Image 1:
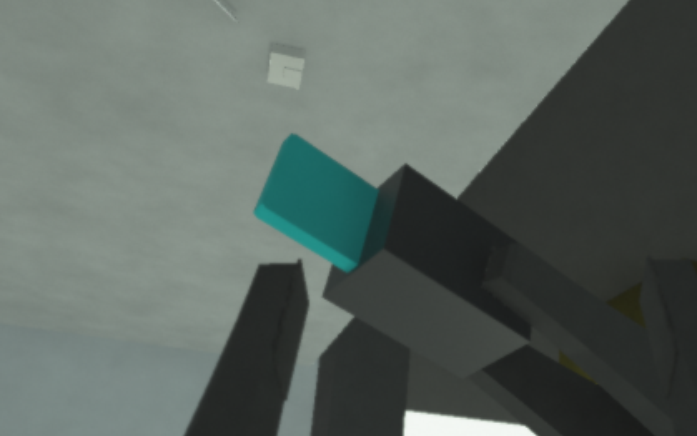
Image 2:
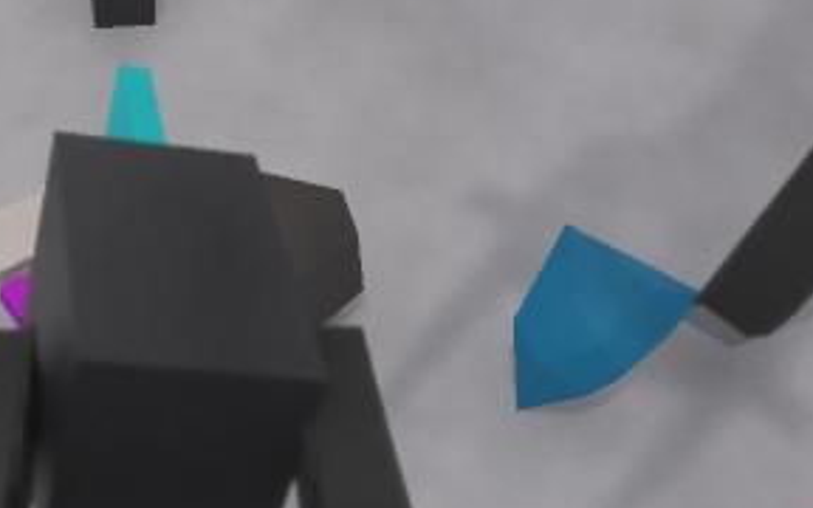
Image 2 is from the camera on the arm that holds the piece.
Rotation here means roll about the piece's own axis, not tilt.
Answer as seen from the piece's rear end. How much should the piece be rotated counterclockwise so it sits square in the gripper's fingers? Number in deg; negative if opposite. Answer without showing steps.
+12
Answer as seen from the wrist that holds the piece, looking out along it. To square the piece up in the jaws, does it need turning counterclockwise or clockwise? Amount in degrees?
Counterclockwise, 12°
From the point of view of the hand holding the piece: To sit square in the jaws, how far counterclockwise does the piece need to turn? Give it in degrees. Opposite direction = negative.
+12
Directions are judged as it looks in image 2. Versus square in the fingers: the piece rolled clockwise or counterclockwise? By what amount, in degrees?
Clockwise, 12°
